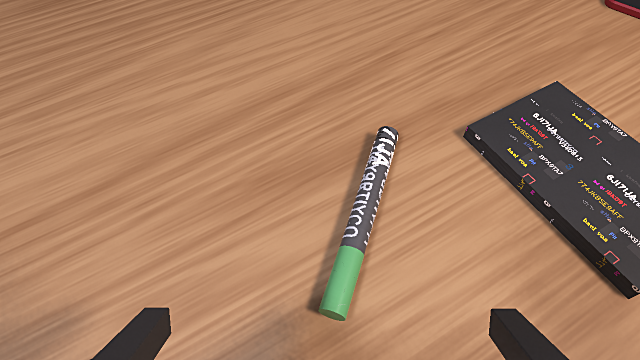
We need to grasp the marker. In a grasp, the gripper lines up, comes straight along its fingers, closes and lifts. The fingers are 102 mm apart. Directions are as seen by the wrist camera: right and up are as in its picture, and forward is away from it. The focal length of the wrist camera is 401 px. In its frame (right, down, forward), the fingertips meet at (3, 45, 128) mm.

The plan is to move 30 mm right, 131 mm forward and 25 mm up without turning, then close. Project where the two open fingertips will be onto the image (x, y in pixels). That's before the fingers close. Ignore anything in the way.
(291, 212) and (449, 211)

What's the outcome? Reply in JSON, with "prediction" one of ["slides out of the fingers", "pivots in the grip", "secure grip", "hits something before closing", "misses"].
{"prediction": "secure grip"}

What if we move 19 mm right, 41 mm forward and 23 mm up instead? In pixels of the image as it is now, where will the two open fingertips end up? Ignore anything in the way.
(252, 232) and (495, 232)

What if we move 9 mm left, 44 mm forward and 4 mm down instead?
(188, 293) and (425, 294)
